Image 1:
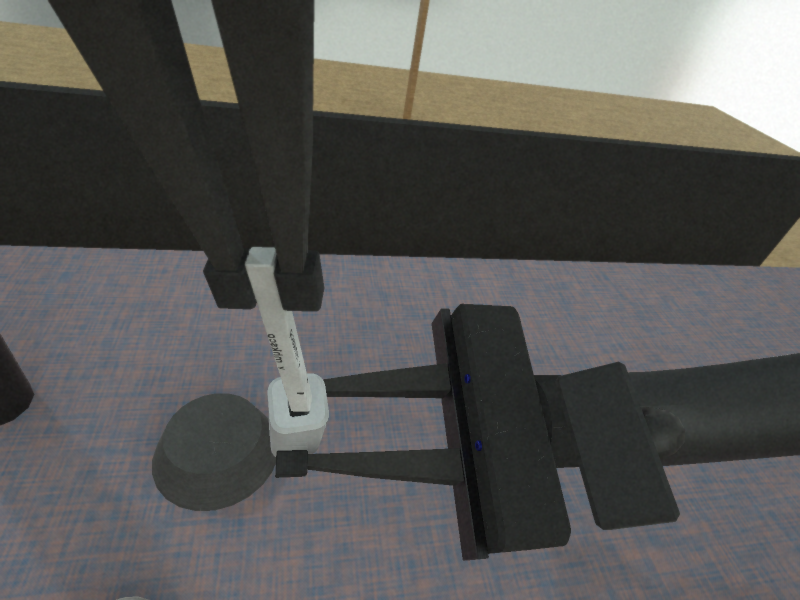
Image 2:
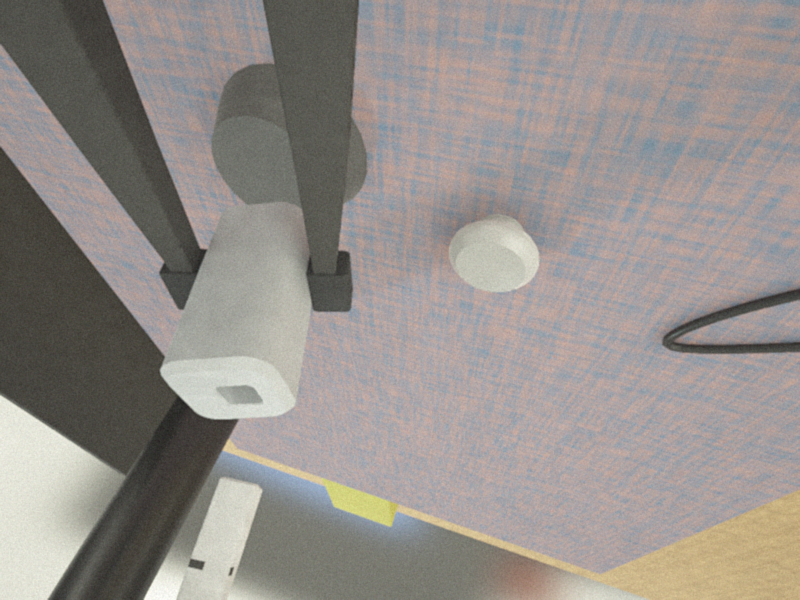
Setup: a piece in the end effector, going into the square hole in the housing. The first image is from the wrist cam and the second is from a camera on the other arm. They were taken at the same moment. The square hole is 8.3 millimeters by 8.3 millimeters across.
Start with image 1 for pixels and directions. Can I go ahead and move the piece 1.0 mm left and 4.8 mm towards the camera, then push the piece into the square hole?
No. That move goes the wrong way. Tilt the piece's tail end 12 degrees right and 10 degrees towards the camera, pivoting on its tip. Turn it 15 degrees counterclockwise, as seen from its tail end. Shift the piece 1.0 mm left and 4.8 mm away from the camera. Then slide it straight in.
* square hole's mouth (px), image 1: (298, 406)
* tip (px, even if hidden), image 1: (301, 403)
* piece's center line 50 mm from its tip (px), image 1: (279, 322)
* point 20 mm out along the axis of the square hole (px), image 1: (301, 389)
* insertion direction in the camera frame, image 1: [-0.23, 0.50, 0.83]
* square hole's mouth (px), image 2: (239, 396)
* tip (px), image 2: (242, 482)
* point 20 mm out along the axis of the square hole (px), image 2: (215, 491)
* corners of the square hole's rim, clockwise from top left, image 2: (213, 387), (251, 385), (264, 404), (228, 406)
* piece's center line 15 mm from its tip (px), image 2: (211, 572)
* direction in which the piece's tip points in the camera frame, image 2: [0.19, -0.85, 0.49]
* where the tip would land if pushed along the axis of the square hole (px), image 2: (261, 395)
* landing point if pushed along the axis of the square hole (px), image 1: (299, 417)
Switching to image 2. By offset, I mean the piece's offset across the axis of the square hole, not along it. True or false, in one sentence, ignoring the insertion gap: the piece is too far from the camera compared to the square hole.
False, it is not too far from the camera.
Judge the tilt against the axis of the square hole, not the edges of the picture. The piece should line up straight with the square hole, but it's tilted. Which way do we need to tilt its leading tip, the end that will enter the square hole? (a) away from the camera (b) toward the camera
a
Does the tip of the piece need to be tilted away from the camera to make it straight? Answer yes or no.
yes
